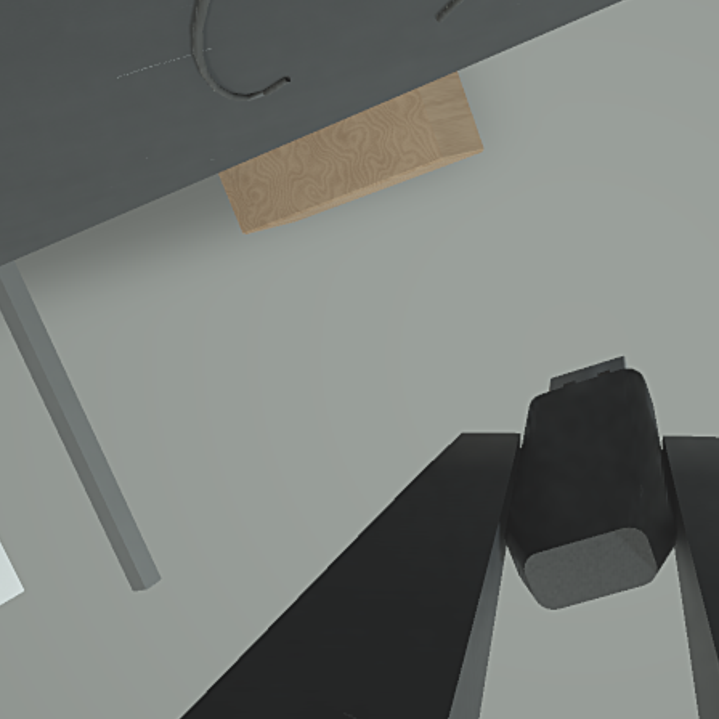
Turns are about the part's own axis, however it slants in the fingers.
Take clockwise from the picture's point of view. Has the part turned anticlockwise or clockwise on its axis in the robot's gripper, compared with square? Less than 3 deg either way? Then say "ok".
Anticlockwise
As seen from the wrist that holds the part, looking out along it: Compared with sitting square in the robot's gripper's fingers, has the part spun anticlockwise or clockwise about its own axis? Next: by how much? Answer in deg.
Anticlockwise, 19 deg
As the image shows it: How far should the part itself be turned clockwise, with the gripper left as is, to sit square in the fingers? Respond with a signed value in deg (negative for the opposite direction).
+19
